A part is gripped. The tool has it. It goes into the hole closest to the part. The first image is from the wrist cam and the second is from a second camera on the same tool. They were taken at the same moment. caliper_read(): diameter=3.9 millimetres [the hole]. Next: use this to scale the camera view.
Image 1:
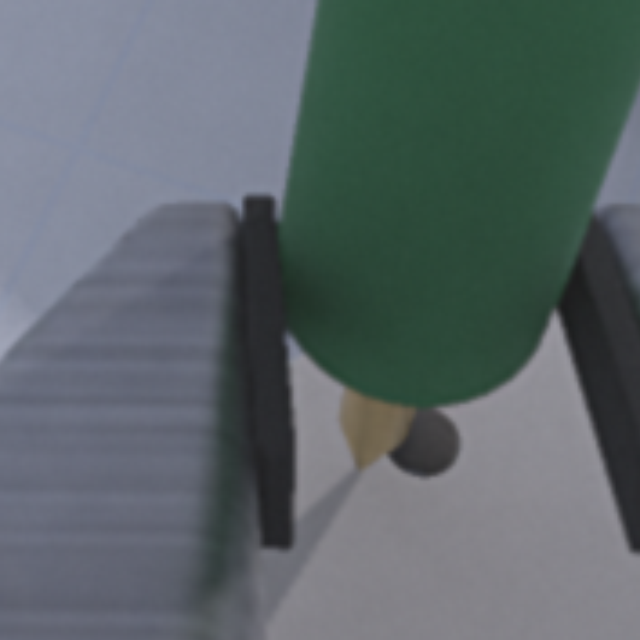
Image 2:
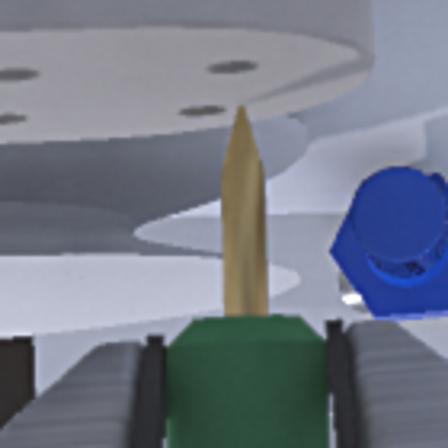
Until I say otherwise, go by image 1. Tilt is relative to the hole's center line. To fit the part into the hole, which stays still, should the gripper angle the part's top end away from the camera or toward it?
Angle the top end 3 degrees toward the camera.
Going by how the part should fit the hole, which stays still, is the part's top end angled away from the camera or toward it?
The top end is angled 3 degrees away from the camera.
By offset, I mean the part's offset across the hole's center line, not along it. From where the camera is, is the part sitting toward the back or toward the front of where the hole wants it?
front
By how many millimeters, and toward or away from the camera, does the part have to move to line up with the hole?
2.2 mm away from the camera.
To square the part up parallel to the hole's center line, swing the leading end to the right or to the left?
right
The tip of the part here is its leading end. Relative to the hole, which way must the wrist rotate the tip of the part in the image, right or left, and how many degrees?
Right, 2 degrees
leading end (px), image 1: (361, 466)
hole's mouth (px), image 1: (422, 441)
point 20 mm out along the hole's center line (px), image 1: (468, 244)
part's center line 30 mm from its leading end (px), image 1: (454, 122)
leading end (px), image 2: (241, 106)
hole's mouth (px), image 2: (202, 111)
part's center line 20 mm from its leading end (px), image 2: (247, 371)
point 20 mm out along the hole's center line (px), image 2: (218, 373)
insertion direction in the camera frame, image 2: [-0.08, -0.96, 0.28]
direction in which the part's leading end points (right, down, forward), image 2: [-0.04, -0.97, 0.24]
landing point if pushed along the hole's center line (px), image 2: (241, 104)
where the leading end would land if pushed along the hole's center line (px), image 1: (360, 467)
